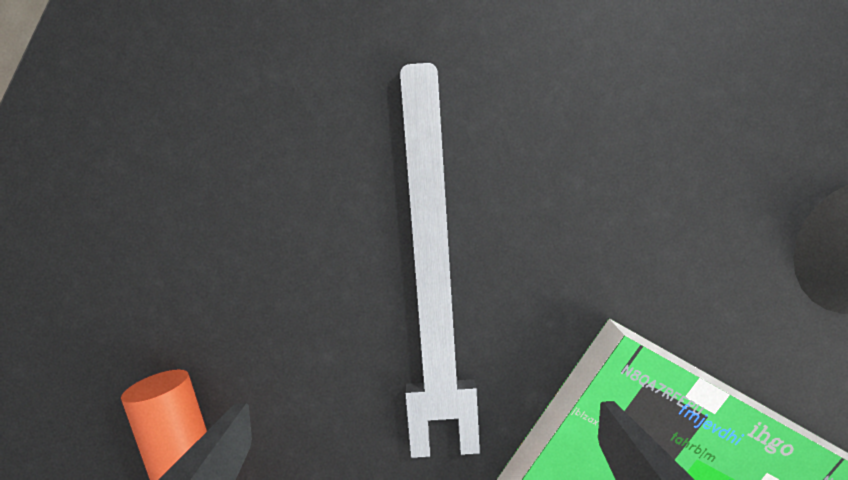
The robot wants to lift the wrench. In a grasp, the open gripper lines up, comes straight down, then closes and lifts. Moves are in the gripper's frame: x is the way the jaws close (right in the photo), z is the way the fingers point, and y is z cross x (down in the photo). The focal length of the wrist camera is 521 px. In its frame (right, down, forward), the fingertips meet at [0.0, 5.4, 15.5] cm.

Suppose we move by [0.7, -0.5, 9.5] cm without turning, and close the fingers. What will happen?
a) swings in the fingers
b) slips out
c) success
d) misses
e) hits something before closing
d

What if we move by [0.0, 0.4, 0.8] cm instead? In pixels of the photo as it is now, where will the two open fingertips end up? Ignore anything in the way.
[259, 418] and [589, 416]

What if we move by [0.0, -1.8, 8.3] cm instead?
[306, 279] and [539, 278]
